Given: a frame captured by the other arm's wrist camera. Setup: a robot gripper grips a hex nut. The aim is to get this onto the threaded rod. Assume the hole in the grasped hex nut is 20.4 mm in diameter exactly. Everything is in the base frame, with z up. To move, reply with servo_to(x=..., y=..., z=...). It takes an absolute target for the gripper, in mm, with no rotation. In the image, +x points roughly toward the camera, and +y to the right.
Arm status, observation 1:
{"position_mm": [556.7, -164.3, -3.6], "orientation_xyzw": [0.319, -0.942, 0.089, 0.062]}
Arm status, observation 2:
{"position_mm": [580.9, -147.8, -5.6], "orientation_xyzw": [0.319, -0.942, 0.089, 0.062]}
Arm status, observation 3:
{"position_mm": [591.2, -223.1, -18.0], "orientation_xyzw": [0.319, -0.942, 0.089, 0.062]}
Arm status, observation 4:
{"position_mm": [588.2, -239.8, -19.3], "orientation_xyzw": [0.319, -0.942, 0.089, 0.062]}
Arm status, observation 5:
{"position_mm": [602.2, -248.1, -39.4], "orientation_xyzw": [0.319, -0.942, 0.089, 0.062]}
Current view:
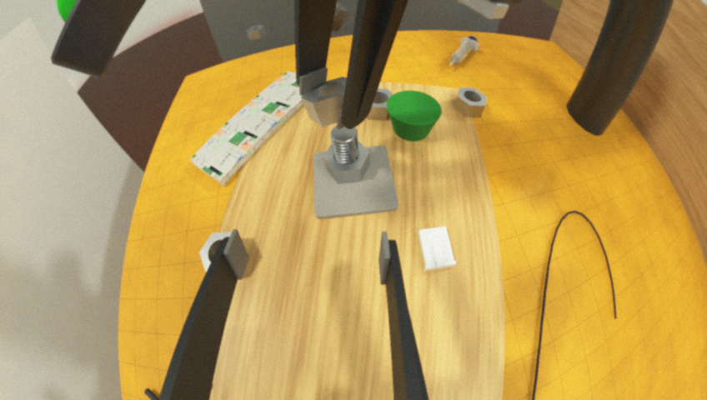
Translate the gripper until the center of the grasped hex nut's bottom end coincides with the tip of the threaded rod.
servo_to(x=600.6, y=-245.2, z=-60.5)
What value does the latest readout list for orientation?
[0.319, -0.942, 0.089, 0.062]
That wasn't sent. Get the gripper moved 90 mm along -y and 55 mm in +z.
servo_to(x=602.2, y=-338.1, z=15.6)
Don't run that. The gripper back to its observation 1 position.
servo_to(x=556.7, y=-164.3, z=-3.6)
